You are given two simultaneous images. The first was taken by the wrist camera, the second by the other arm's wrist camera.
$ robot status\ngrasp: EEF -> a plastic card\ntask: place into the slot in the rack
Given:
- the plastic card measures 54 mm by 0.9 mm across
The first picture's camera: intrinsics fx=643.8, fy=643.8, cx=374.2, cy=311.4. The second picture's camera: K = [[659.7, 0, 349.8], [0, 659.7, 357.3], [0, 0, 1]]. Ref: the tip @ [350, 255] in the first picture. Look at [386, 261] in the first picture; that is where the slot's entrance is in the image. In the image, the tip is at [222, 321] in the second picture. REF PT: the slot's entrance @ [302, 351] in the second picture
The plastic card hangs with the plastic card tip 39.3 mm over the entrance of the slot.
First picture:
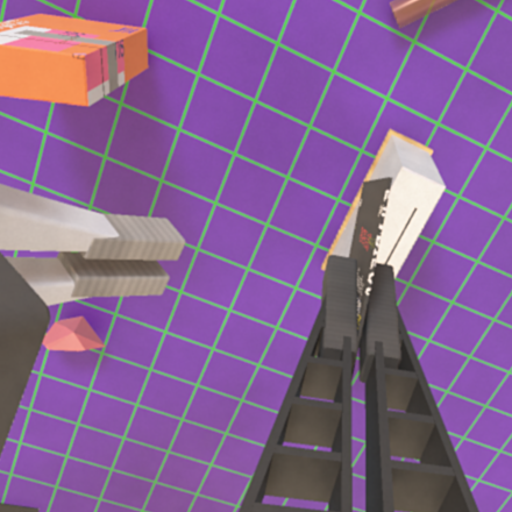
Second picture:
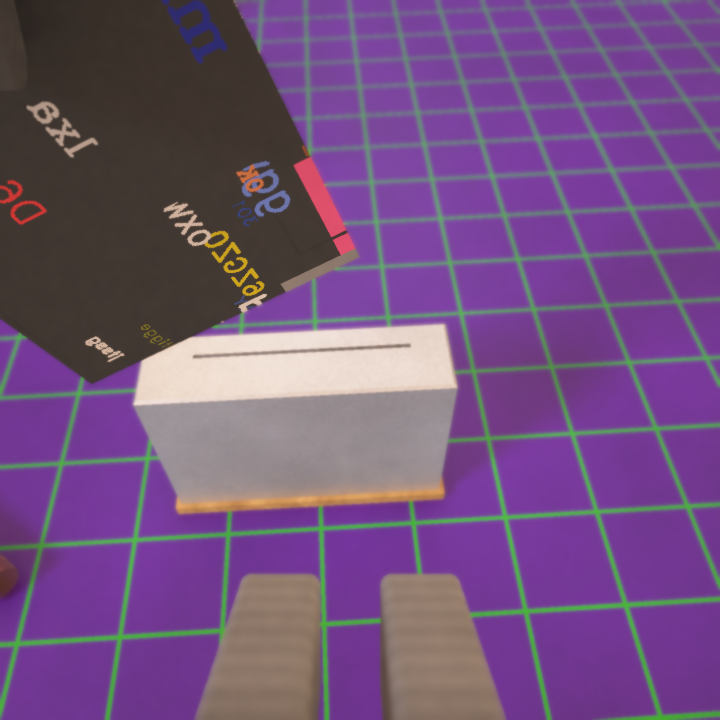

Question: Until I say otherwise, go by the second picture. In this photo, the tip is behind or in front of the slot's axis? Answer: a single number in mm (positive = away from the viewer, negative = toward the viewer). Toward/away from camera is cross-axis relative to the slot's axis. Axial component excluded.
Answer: -22
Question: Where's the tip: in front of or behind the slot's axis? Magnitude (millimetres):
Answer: In front, 22 mm
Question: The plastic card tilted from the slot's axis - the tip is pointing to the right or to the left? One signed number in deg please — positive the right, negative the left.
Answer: 18.2
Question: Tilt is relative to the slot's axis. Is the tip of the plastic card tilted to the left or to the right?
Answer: The tip is tilted to the right.
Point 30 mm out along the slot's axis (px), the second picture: [291, 262]
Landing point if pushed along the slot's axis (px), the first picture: [347, 217]
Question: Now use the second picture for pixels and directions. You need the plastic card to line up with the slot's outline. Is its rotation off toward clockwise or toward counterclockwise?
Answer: It's off toward counterclockwise.
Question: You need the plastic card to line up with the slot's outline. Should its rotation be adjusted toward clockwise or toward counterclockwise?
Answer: It should be adjusted toward clockwise.
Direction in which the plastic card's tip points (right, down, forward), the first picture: [-0.09, -0.19, 0.98]
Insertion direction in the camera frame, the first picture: [-0.06, -0.49, 0.87]
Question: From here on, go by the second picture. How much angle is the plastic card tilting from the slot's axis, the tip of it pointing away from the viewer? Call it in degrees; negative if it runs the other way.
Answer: 4.1
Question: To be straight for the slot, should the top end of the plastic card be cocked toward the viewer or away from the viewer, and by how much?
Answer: Away from the viewer, 4.1°
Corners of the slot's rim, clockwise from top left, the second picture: [197, 354], [406, 343], [406, 347], [196, 358]
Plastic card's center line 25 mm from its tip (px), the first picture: [353, 263]
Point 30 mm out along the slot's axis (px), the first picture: [392, 293]
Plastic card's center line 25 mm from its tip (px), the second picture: [143, 231]
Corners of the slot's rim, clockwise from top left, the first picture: [413, 209], [416, 210], [362, 309], [359, 308]
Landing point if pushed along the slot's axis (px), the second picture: [252, 437]
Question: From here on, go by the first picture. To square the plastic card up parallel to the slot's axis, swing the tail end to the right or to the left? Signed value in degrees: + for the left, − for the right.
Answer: 3.7
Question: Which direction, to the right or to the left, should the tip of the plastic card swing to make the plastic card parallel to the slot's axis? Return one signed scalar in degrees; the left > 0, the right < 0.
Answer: -3.7
